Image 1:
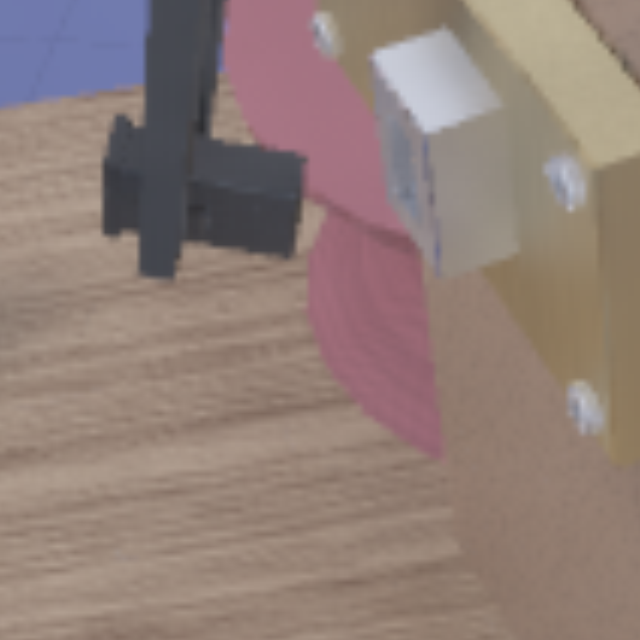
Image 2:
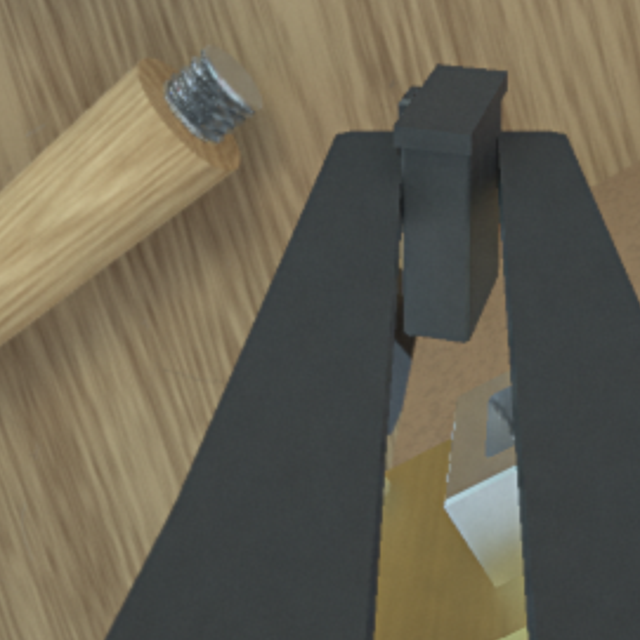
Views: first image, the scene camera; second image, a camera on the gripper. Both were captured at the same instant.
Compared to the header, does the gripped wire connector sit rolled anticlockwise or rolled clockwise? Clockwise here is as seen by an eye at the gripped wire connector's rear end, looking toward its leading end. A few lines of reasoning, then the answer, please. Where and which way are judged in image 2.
Across its leading end, its midline runs from (421, 299) to (485, 308)
Matched to the header, that would run from (419, 303) to (486, 303)
So it's rolled about 15° clockwise
=> clockwise
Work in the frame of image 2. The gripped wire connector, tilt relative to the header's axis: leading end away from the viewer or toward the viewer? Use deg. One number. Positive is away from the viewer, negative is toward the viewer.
+20
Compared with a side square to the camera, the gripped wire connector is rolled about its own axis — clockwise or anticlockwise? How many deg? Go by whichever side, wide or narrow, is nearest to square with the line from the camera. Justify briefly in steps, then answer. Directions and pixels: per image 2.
Across its leading end, its midline runs from (421, 299) to (485, 308)
Square to the camera, that would run from (419, 303) to (486, 304)
So it's rolled about 15° clockwise
=> clockwise, 15°
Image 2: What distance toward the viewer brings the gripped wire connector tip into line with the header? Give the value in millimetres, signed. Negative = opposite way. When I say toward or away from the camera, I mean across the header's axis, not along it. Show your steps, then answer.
Image 2: leading end at (453, 303), header at (518, 411)
Image 1: leading end at (300, 207), header at (403, 168)
Let g be the gap along the axis, d the offset away from image 2's camera, and s the offset to the right in image 2
s ≈ 0.1 mm
In image 2 it looks 12.1 mm out along the axis: 0.92 g + 0.38 d = 12.1
In image 1 it looks 0.2 mm across the axis (down is positive): 0.88 d - 0.48 s = 0.2
Solving: g = 13.0 mm, d = 0.3 mm
=> +0.3
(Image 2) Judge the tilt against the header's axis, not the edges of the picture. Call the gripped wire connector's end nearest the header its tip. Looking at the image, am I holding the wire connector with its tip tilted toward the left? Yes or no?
Yes
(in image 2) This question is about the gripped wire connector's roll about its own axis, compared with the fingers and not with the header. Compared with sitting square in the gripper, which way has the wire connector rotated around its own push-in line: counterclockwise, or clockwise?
It has rotated clockwise, by 15 degrees.
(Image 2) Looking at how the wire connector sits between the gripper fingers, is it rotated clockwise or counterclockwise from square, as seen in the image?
Clockwise
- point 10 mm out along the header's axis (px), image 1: (323, 197)
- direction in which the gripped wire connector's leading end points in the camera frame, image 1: [0.98, 0.17, -0.11]
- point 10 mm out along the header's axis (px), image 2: (467, 329)
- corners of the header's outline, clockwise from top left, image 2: (488, 396), (548, 366), (551, 427), (484, 460)
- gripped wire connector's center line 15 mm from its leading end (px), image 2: (453, 168)
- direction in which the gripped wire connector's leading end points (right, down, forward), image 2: [0.00, 0.90, 0.43]
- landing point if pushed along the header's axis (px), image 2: (518, 409)
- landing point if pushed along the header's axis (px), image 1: (404, 170)
